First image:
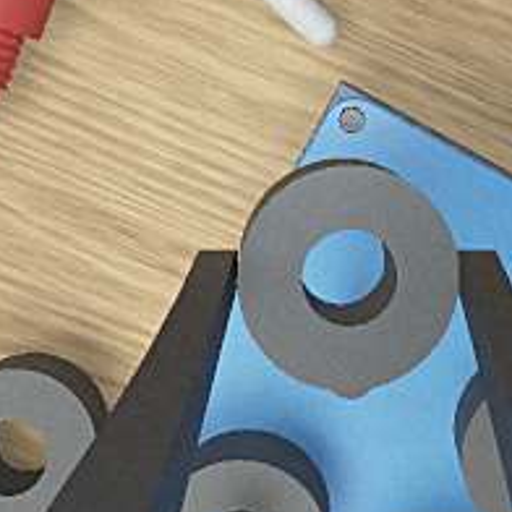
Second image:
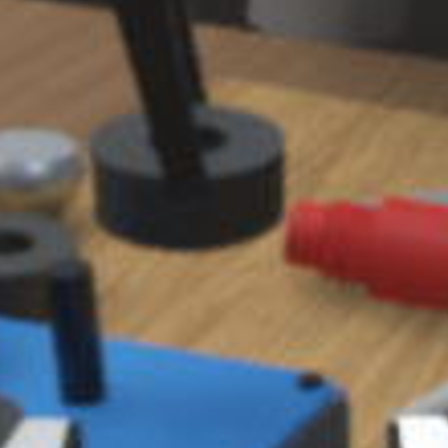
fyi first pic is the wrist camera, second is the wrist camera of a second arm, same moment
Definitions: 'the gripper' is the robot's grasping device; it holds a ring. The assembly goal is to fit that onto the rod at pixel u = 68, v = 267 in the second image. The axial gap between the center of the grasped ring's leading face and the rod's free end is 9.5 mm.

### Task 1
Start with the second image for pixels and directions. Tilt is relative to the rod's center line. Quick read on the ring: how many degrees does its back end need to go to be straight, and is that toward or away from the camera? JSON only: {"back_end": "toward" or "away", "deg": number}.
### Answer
{"back_end": "away", "deg": 6}
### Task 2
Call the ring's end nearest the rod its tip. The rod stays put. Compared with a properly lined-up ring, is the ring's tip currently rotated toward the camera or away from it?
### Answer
The tip is rotated 6° away from the camera.
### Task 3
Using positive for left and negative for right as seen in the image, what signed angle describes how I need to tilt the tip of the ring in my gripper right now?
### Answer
-2°
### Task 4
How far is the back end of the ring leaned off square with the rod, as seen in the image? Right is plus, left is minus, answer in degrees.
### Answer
2°
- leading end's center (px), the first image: [341, 259]
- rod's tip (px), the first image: [350, 373]
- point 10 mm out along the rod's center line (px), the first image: [350, 395]
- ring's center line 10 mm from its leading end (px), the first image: [346, 271]
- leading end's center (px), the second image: [189, 211]
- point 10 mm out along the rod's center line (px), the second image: [62, 219]
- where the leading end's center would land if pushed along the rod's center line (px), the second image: [193, 257]
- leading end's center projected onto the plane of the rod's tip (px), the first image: [341, 247]
